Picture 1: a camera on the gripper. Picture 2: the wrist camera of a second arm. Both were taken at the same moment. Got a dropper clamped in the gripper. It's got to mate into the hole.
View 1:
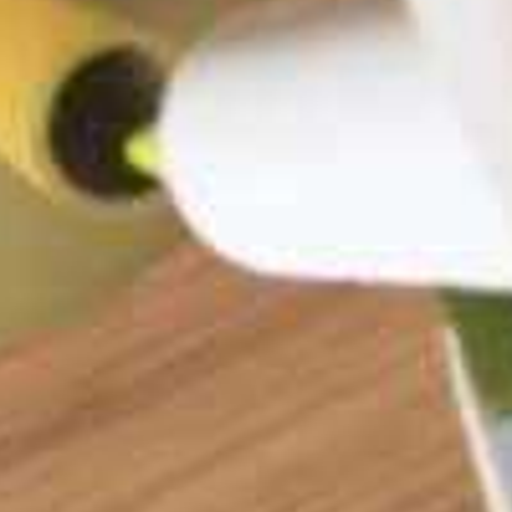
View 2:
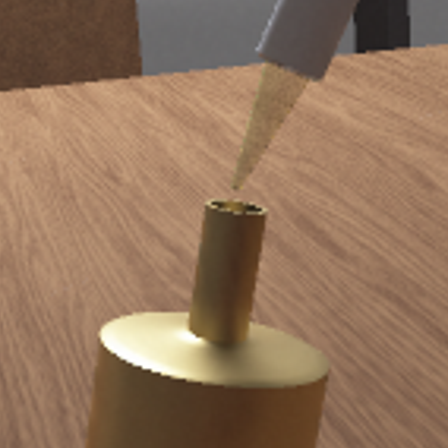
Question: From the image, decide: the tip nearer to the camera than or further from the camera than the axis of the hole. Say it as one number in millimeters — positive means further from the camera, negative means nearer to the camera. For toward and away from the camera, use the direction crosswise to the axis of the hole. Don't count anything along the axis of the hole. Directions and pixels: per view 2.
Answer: -0.1
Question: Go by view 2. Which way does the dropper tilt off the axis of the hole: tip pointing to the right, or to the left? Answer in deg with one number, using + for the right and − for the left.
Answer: -15
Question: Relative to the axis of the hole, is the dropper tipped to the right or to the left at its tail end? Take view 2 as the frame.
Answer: Right
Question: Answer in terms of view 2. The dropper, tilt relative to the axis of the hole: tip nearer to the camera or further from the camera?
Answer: Nearer
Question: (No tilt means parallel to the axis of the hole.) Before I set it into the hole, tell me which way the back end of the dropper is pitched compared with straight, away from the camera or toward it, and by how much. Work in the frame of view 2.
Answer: Away from the camera by 2°
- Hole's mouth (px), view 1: (121, 123)
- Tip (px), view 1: (142, 149)
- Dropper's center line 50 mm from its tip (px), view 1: (401, 125)
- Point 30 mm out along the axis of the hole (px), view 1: (280, 225)
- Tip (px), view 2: (234, 189)
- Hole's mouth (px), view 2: (236, 206)
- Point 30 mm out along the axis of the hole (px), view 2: (255, 82)
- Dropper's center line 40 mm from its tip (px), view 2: (303, 34)
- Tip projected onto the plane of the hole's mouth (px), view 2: (232, 205)
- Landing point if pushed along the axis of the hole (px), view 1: (123, 137)
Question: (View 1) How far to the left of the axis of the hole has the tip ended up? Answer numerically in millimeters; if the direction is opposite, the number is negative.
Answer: -0.2
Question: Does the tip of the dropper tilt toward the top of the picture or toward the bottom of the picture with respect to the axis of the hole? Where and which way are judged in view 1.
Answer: Down
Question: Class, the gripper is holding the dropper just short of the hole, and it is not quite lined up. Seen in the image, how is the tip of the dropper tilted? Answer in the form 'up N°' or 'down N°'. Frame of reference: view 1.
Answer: down 15°
